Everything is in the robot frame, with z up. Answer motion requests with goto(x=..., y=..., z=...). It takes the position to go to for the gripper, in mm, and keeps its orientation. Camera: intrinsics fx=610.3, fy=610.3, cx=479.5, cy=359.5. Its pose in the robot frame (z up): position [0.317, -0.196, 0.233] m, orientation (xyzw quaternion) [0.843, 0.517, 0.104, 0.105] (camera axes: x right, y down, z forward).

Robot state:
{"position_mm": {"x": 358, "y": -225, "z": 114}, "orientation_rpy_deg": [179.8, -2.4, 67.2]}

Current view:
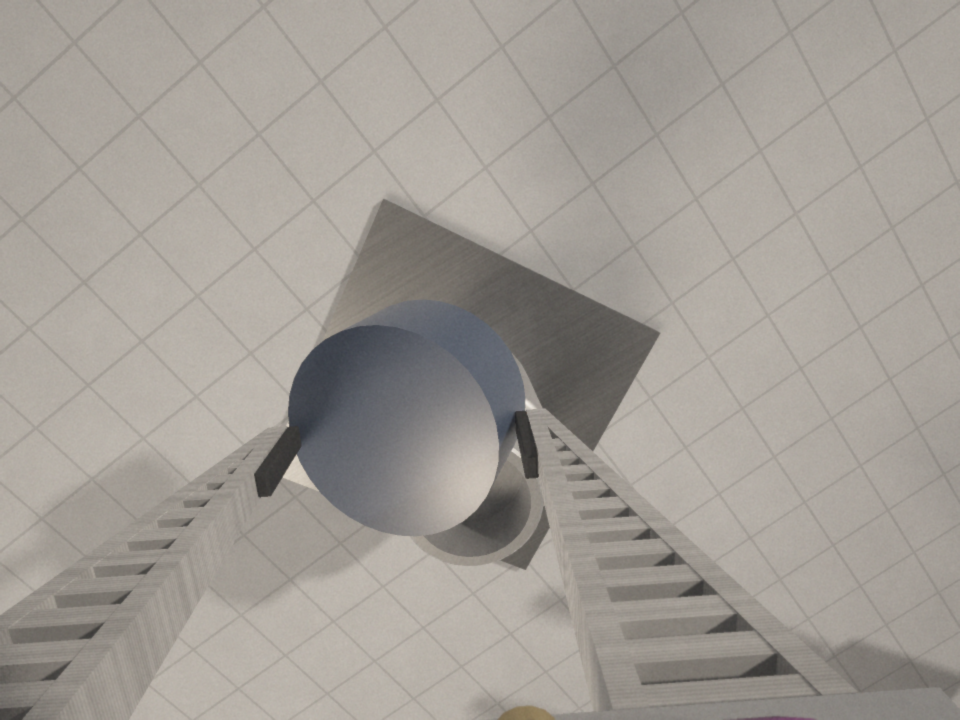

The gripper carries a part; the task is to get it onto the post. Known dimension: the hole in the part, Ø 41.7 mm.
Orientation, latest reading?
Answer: [179.8, -2.4, 67.2]
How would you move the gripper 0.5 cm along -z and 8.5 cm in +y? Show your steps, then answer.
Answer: Now at {"x": 358, "y": -225, "z": 114}
Move by {"x": 0, "y": 85, "z": -5}
x: 358 + 0 = 358
y: -225 + 85 = -140
z: 114 - 5 = 109
Final answer: goto(x=358, y=-140, z=109)
